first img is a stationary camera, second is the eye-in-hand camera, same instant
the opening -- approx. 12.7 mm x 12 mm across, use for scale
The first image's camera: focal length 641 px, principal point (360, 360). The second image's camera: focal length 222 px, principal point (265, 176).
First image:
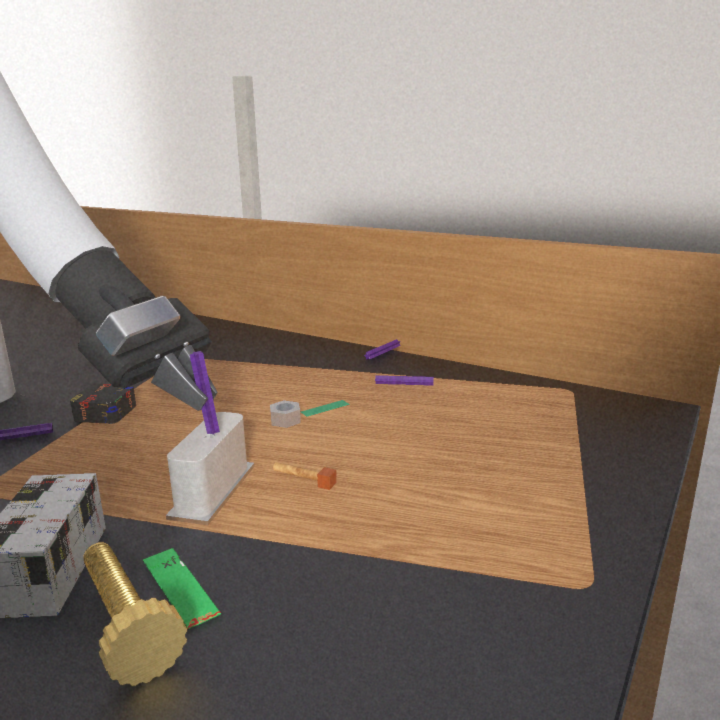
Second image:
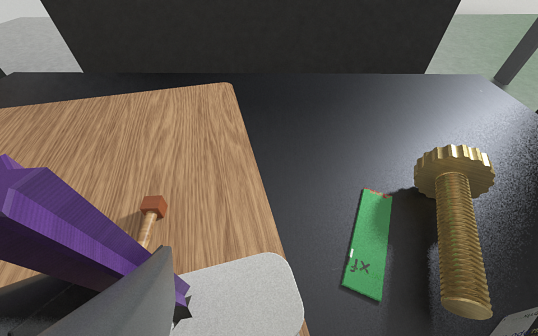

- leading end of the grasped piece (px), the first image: (213, 432)
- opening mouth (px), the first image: (210, 435)
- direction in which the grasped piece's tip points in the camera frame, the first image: [0.12, 0.94, 0.33]
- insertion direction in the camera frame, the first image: [0.01, 0.94, 0.34]
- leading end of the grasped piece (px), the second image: (176, 296)
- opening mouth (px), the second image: (177, 310)
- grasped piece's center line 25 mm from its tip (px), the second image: (150, 281)
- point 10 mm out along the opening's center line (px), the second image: (168, 303)
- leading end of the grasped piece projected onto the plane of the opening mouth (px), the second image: (179, 299)
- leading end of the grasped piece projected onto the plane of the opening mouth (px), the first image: (214, 436)

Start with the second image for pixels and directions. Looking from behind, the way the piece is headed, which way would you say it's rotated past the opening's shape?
Clockwise.

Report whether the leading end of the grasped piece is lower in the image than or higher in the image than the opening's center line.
higher

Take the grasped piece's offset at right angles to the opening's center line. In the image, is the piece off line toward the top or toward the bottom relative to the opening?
Toward the top

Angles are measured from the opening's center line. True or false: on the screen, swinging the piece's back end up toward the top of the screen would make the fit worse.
False

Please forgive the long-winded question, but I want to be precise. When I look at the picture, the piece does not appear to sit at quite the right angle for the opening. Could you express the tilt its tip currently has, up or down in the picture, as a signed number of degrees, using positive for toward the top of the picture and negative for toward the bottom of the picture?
+6°

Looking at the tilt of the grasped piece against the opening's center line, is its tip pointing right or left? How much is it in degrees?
2° left
